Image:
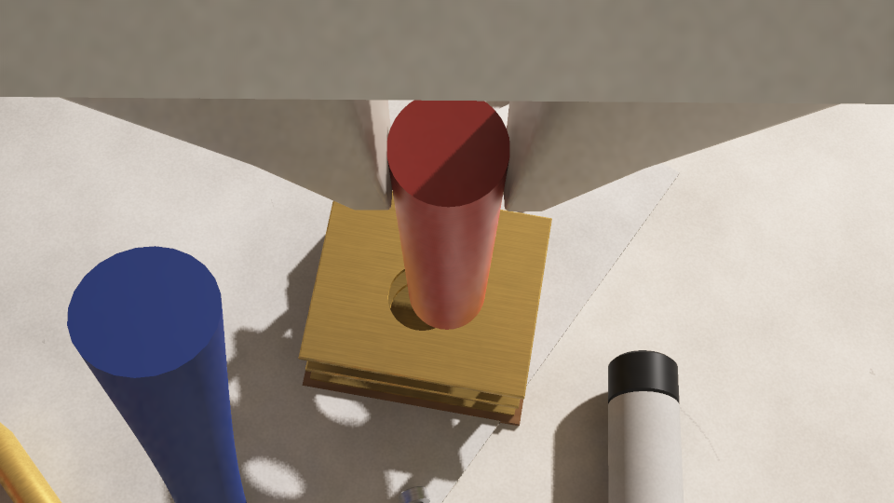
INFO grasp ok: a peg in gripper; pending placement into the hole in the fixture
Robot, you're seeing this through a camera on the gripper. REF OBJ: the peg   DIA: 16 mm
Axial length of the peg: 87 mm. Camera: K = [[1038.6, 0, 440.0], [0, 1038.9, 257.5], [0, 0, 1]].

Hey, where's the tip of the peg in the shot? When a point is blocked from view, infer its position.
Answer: [447, 292]
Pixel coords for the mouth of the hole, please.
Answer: [422, 297]
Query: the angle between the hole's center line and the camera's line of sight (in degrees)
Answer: 14.5
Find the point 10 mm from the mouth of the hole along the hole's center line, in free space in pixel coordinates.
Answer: [422, 286]
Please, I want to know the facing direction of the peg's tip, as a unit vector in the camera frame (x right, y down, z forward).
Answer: [0.00, 0.25, 0.97]
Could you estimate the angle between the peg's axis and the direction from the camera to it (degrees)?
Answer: 12.4
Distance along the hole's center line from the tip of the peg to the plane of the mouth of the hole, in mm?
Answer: Hard to tell from nearly end-on: about 35 to 61 mm. A side view would settle it.
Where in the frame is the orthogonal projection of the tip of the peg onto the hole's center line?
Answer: [422, 250]
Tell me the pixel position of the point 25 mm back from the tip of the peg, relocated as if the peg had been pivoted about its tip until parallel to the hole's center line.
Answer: [450, 257]
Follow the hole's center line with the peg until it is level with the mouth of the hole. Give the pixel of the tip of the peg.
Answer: [442, 332]
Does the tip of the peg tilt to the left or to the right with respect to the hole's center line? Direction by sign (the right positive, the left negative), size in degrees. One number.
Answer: 1.4
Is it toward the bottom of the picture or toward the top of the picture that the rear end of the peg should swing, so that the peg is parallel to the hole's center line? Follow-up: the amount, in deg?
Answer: 2.4° up
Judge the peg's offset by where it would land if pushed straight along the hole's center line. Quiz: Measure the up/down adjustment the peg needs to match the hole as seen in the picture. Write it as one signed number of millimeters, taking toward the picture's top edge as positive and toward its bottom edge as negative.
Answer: +9 mm
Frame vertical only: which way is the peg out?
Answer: Toward the bottom
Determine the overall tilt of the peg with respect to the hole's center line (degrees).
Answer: 2.8
